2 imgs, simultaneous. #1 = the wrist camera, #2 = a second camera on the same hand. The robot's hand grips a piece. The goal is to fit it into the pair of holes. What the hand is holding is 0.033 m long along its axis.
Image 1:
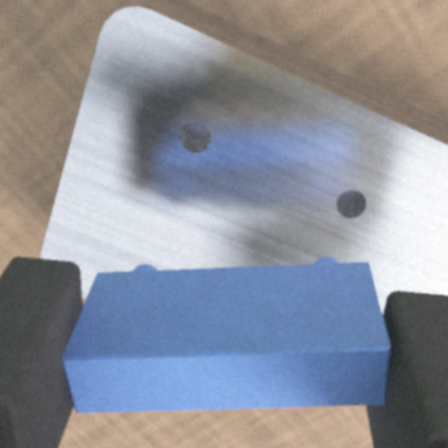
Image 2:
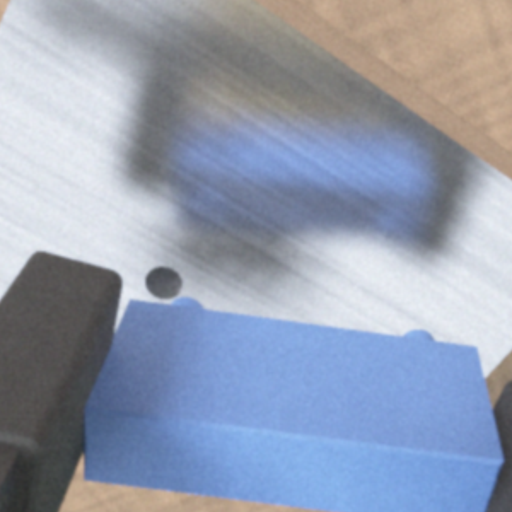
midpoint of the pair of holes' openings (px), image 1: (274, 171)
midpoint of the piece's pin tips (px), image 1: (235, 271)
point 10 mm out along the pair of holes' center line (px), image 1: (272, 191)
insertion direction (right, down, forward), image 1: [0.07, -0.56, 0.83]
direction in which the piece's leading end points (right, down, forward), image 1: [0.02, -0.56, 0.83]
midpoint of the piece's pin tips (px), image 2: (303, 326)
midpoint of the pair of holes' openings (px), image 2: (252, 332)
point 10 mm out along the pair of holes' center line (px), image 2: (249, 365)
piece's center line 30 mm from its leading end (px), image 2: (291, 458)
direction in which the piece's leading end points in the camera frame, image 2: [0.02, -0.56, 0.83]
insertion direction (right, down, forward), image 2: [-0.02, -0.57, 0.82]
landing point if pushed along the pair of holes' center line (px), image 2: (303, 271)
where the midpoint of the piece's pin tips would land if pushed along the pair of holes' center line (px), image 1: (243, 230)
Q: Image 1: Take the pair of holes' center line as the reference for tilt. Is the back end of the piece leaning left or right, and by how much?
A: Right, 3°
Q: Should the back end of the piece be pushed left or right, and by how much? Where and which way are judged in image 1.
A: Left, 3°
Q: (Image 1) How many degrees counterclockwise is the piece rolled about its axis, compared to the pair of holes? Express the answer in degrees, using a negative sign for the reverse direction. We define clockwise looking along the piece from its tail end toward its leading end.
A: 26
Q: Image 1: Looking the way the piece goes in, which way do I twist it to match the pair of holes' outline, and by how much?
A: Clockwise, 26°
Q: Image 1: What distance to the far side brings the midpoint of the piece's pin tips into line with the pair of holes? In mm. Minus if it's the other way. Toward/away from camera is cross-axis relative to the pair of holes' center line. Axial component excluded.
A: -13
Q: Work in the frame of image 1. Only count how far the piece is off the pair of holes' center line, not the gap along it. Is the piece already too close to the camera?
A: No
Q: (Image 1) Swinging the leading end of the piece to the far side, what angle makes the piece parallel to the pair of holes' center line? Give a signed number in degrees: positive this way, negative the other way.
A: 0
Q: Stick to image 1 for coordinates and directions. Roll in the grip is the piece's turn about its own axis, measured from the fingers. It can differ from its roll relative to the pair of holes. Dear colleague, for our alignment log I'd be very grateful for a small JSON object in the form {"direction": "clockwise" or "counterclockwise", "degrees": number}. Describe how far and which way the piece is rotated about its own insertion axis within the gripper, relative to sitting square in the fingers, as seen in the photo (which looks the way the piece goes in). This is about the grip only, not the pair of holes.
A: {"direction": "counterclockwise", "degrees": 8}
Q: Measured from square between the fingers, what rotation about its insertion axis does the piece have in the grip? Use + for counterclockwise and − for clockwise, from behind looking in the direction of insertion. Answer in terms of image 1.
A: 8°
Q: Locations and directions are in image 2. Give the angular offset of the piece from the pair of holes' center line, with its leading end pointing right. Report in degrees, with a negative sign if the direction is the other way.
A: 2
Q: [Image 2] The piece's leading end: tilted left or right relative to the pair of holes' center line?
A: right
